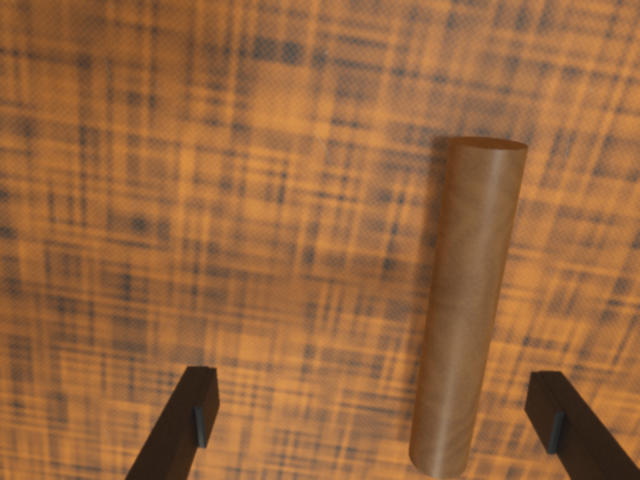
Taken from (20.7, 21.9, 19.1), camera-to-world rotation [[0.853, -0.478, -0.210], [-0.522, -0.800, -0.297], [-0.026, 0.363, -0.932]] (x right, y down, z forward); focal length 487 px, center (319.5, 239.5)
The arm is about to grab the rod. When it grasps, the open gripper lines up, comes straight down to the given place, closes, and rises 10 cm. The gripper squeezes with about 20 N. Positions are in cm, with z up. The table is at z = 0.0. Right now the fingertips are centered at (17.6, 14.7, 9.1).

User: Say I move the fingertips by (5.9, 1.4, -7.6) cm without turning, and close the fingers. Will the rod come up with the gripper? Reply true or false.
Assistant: true

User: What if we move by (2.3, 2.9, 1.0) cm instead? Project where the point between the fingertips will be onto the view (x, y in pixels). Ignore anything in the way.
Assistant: (402, 269)

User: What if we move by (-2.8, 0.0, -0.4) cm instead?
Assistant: (279, 422)

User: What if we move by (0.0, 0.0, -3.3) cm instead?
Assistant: (363, 318)

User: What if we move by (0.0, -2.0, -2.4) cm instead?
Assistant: (397, 382)

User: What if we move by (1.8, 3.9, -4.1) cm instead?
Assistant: (351, 178)

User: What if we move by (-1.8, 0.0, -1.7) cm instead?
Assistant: (313, 375)
